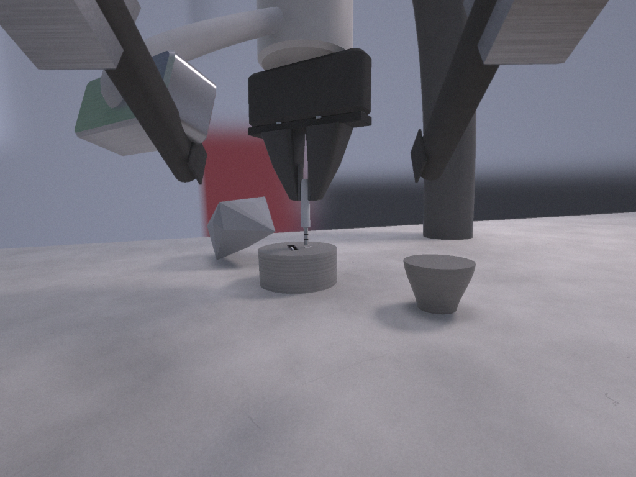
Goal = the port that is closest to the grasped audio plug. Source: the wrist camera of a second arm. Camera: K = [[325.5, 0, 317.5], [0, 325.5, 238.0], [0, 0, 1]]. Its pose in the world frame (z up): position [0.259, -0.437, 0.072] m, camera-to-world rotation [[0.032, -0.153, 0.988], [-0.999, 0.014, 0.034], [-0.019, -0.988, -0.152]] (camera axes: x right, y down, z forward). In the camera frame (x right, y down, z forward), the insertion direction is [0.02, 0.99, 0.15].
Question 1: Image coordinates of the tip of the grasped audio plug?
(306, 245)
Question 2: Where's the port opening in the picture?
(307, 246)
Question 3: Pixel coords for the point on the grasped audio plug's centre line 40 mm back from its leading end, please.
(305, 192)
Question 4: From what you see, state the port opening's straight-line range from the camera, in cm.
25.4 cm
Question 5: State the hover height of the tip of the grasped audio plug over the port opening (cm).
0.17 cm
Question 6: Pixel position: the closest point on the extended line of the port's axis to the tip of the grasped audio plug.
(307, 244)
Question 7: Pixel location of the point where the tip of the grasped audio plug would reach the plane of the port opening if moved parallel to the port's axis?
(306, 247)
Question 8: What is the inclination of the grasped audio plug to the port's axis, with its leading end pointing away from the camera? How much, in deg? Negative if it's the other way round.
0
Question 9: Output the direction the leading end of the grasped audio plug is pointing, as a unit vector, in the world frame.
[0.00, 0.00, -1.00]
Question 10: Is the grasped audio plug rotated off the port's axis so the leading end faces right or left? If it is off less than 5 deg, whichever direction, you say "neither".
neither
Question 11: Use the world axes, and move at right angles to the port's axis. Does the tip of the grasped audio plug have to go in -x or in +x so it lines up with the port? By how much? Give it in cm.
Can't tell exactly from this view: somewhere between 1.30 cm -x and 0.50 cm +x. A closer look or another angle would help.
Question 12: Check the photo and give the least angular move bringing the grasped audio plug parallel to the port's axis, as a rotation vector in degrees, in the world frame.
[0, 0, 0]
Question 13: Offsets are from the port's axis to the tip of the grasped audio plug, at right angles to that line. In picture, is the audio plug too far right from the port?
No
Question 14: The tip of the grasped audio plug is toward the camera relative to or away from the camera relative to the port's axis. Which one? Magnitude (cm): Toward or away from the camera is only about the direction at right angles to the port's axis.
Unclear from this view: probably between 1.60 cm toward and 0.30 cm away. A closer look or another angle would help.
